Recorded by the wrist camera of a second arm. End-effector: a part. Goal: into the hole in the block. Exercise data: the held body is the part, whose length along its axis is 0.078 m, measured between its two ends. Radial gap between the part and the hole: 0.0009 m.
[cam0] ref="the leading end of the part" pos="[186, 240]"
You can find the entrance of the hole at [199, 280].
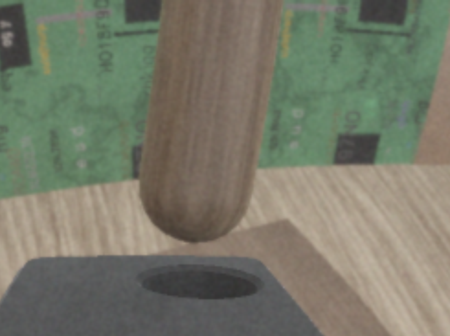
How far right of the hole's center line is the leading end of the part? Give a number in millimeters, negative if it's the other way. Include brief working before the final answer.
Leading end at [186, 240], hole at [199, 280]
Gap along the axis ≈ 6.6 mm
Pushed straight in, it lands at [185, 284]
Its miss has a component of 14.0 px left
Scale that way ≈ 6.83 px/mm
Offset = 14.0 / 6.83 = 2.0 mm
Answer: -2.0
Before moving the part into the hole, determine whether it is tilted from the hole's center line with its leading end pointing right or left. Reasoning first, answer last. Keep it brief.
Leading end at [186, 240]
30 mm back along its center line: [218, 30]
If it were straight, that would be at [189, 28]
The difference has a component of 29.7 px right
At about 7.61 px/mm, that's 29.7 / 7.61 = 3.9 mm
Its tail end leans asin(3.9 / 30) = 7° that way, so its leading end points left
Answer: left
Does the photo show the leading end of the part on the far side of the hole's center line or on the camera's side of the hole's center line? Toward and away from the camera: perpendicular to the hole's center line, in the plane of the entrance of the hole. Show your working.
Leading end at [186, 240], hole at [199, 280]
Gap along the axis ≈ 6.6 mm
Pushed straight in, it lands at [185, 284]
Its miss has a component of 5.4 px towards the camera
Scale that way ≈ 1.82 px/mm
Offset = 5.4 / 1.82 = 3.0 mm
Answer: camera's side
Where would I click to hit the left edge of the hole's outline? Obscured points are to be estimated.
[141, 277]
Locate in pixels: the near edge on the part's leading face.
[186, 242]
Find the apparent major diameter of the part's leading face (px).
22 px
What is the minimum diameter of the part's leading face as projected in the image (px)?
4 px
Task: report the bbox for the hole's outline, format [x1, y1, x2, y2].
[141, 265, 258, 297]
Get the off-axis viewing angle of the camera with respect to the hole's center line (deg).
75 deg
